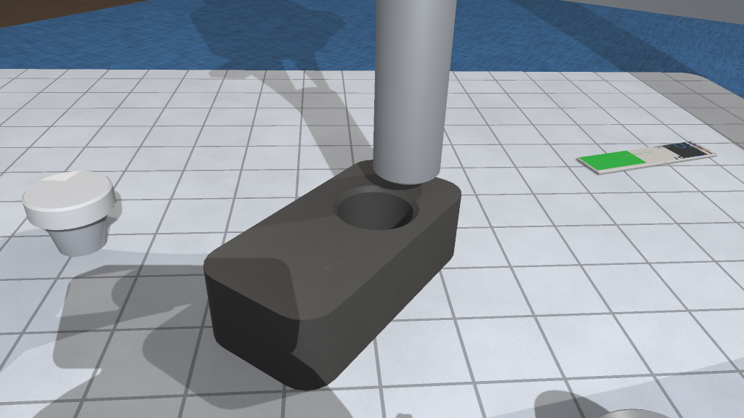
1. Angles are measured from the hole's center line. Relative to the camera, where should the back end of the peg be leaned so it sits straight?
Away from the camera
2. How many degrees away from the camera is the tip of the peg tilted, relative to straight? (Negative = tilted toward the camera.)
2°
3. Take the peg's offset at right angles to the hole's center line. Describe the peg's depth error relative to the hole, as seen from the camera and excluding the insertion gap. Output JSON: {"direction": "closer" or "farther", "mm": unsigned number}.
{"direction": "farther", "mm": 17.7}
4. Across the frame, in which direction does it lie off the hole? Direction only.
right
